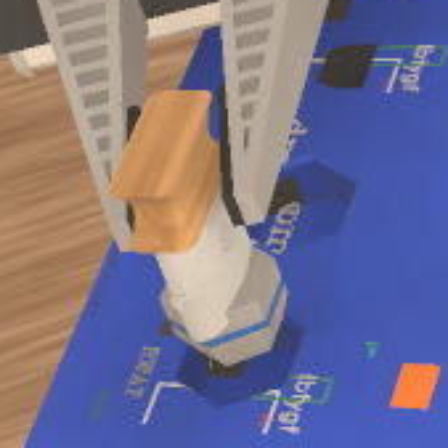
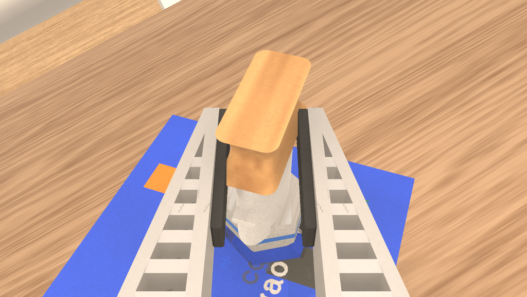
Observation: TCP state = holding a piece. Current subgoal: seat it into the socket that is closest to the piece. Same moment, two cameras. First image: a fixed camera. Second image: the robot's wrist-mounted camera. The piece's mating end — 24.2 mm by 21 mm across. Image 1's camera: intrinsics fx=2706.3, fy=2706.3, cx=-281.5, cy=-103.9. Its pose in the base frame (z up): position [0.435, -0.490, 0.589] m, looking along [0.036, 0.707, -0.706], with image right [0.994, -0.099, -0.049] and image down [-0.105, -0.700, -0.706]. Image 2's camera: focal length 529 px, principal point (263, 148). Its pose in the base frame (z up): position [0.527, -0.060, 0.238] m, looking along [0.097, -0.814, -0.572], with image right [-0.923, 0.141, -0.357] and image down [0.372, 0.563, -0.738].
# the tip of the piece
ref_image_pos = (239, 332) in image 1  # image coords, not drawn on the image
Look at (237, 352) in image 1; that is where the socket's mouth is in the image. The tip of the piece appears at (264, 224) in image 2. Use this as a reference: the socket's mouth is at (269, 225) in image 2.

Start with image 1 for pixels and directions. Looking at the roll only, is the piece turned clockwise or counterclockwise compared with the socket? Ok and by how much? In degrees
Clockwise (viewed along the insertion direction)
Counterclockwise, 2 degrees
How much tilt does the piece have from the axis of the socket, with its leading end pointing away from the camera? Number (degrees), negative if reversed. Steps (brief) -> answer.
If it were straight, the piece would be seen about 46° from end-on
It's seen about 49° from end-on
Its tail end leans 49 - 46 = 3° away from the camera, so its leading end points towards the camera
Answer: -3
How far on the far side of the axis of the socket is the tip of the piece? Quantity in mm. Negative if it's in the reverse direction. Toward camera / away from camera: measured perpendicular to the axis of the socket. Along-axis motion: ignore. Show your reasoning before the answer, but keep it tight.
Image 1: leading end at (239, 332), socket at (237, 352)
Image 2: leading end at (264, 224), socket at (269, 225)
Let g be the gap along the axis, d the offset away from image 1's camera, and s the offset to the right in image 1
s ≈ 2.0 mm
In image 1 it looks 3.5 mm out along the axis: 0.71 g + 0.7 d = 3.5
In image 2 it looks 0.1 mm out along the axis: 0.58 g - 0.77 d - 0.24 s = 0.1
Solving: g = 3.3 mm, d = 1.7 mm
Answer: +1.7
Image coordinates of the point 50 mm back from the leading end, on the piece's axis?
(162, 149)
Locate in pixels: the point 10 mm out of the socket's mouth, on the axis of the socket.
(222, 319)
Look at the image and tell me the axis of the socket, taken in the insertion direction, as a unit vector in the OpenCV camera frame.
[0.40, 0.75, 0.52]
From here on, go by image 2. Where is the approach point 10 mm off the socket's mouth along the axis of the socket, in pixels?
(269, 204)
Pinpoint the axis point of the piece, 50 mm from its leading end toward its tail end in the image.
(266, 102)
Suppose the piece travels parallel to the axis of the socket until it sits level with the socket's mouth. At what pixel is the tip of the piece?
(264, 231)
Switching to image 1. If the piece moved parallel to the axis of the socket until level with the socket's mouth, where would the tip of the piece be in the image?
(243, 343)
